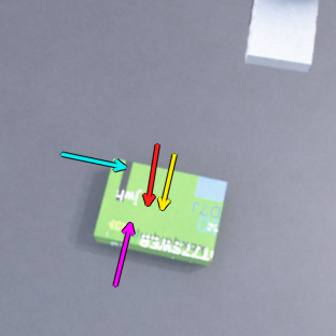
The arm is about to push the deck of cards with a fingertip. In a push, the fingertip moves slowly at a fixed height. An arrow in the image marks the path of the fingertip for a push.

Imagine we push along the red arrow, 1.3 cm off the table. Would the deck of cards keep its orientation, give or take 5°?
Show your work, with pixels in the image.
The push goes from [157, 145] to [147, 204].
In the image, it goes mostly down.
The center of mass is at [161, 212].
The push's line passes left of the center of mass.
Pushing down, left of the center of mass, turns it counterclockwise.
Answer: No
